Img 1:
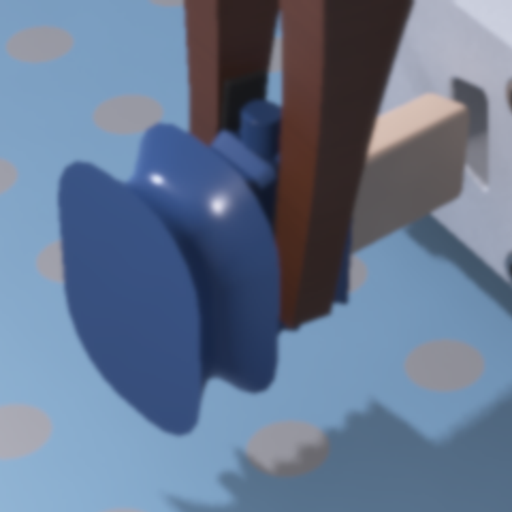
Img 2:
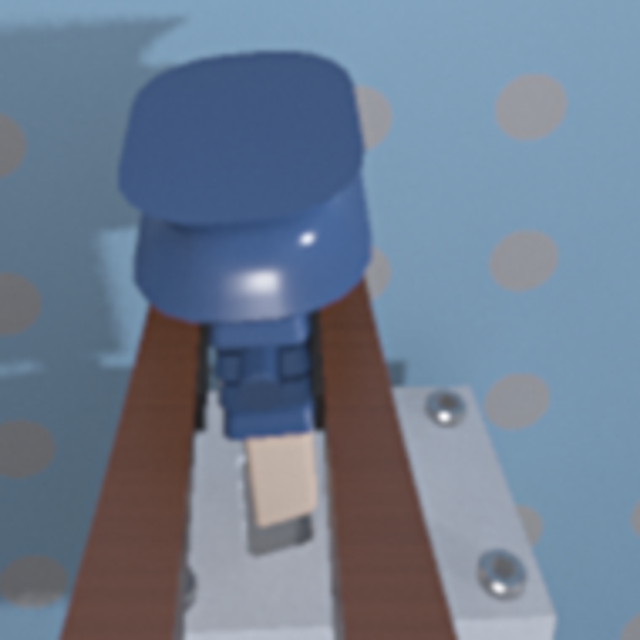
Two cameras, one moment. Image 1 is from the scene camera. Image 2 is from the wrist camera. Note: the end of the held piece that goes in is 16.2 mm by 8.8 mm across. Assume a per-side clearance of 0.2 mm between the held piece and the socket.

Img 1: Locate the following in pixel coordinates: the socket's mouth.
(468, 128)
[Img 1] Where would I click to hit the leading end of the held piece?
(446, 139)
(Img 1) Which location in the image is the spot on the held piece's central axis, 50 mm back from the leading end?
(171, 280)
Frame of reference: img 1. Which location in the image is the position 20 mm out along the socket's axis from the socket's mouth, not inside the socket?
(351, 175)
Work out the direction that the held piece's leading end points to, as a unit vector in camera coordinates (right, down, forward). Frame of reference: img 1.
[0.72, -0.47, 0.51]
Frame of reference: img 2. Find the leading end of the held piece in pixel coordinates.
(284, 476)
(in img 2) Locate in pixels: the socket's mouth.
(276, 501)
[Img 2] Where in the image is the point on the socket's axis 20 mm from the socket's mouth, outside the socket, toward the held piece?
(285, 383)
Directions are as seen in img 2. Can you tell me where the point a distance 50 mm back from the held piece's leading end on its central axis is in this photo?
(247, 174)
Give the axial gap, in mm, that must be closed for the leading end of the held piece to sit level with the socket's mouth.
3 mm
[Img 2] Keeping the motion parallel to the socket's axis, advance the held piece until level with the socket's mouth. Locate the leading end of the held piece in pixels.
(283, 494)
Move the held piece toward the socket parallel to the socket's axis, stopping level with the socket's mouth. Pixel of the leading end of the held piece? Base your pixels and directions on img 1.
(464, 132)
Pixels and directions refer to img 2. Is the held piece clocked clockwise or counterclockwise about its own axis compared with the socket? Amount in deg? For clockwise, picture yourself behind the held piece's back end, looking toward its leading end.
clockwise, 5°
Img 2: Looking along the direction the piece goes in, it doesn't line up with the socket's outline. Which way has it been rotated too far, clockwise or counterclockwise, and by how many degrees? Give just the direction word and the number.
clockwise 5
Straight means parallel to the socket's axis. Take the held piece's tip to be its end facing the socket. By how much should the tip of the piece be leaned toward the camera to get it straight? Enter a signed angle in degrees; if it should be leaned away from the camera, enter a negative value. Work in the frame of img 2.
4°
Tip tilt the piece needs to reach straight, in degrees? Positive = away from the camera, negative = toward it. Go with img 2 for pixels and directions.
-4°
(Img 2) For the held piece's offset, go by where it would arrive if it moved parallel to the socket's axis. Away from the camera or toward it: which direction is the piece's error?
Away from the camera.
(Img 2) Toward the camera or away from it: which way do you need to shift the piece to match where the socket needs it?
Toward
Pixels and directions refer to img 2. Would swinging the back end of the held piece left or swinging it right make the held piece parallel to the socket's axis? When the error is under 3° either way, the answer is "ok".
right
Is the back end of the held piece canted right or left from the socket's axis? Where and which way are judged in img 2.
left
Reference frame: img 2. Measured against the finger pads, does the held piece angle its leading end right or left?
right
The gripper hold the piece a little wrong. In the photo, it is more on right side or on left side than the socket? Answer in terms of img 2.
Right side
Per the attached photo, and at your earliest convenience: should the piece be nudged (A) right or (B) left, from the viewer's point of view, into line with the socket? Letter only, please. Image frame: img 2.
B
